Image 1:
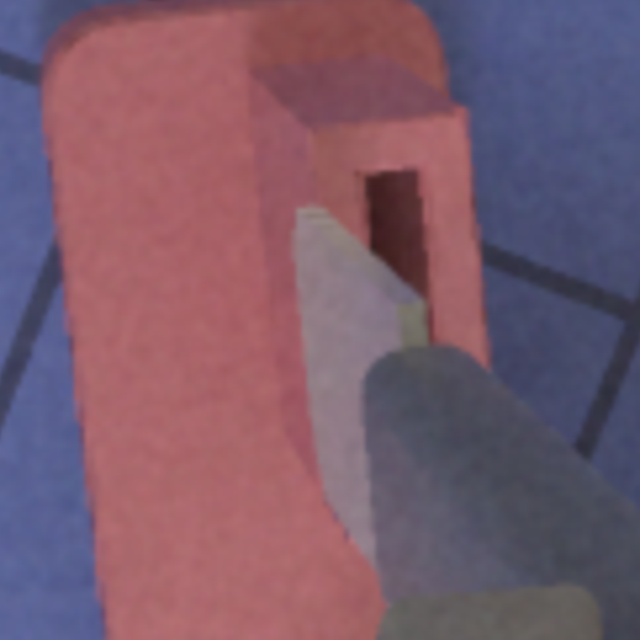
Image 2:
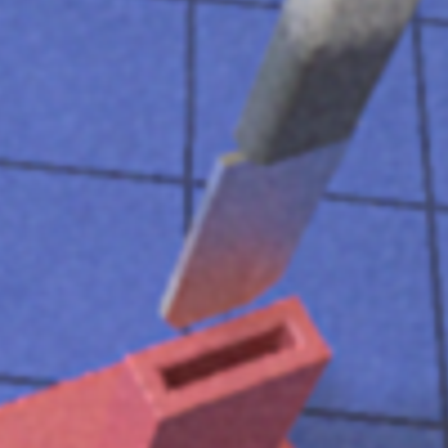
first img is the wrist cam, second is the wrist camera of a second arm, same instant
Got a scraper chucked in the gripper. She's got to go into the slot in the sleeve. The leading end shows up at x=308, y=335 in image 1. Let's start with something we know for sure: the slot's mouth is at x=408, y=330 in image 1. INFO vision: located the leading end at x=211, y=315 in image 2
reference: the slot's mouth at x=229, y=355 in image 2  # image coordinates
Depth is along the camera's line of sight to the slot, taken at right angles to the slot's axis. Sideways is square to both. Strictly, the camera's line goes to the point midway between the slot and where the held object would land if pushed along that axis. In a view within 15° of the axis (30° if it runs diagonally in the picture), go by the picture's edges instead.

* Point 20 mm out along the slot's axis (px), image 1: x=448, y=376
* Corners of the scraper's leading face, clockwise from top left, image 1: x=293, y=246, x=304, y=245, x=322, y=423, x=311, y=425
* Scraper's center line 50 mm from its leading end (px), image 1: x=415, y=463
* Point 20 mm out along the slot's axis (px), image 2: x=255, y=298
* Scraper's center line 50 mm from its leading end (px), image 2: x=282, y=156
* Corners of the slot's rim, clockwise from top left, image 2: x=158, y=368, x=287, y=321, x=300, y=342, x=170, y=390
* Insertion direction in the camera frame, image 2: [-0.03, 0.51, 0.86]
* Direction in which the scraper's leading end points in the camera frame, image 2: [-0.04, 0.49, 0.87]
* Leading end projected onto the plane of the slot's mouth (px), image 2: x=211, y=316
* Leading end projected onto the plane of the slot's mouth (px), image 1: x=307, y=335
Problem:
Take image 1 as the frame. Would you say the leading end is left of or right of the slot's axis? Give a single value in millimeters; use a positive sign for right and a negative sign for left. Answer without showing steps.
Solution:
-8.1
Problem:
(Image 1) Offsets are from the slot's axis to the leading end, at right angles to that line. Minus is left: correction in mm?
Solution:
8.1 mm
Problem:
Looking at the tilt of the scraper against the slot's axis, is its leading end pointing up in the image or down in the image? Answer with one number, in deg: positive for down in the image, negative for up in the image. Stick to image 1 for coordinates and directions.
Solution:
0
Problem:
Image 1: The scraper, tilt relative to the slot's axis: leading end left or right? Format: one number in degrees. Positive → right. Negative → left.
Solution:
-1
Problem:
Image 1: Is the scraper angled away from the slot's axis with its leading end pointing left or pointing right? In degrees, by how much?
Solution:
Left, 1 deg
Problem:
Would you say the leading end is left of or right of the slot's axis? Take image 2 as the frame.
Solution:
Left
